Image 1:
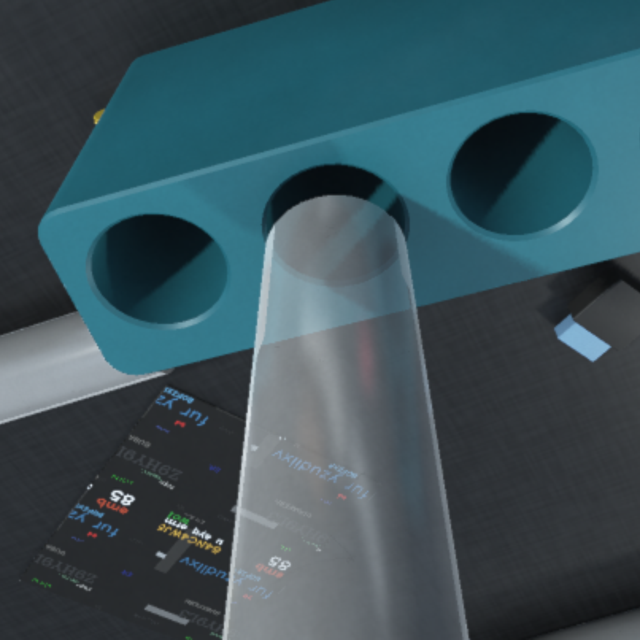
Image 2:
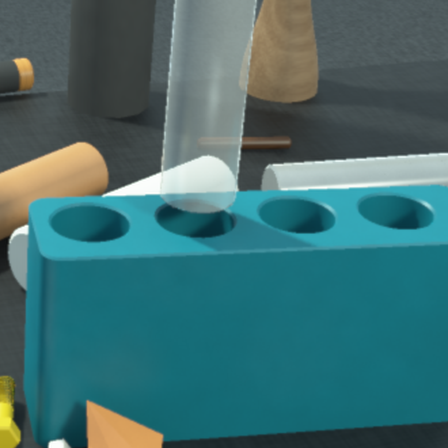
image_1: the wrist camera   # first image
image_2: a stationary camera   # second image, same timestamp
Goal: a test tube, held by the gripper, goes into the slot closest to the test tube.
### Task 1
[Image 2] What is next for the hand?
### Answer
It's lined up and straight, so push it straight in.
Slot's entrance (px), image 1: (335, 227)
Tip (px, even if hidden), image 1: (335, 252)
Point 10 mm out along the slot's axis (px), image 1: (336, 258)
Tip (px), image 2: (197, 197)
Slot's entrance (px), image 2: (195, 217)
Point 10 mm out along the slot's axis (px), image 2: (197, 193)
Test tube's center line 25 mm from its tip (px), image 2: (203, 133)
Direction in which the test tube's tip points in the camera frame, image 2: [-0.07, 0.88, 0.46]
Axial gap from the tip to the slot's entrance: 8.3 mm
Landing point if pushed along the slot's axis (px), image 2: (195, 217)
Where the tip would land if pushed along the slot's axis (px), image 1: (335, 226)
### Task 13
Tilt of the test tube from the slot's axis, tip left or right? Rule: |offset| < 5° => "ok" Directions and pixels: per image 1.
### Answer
ok
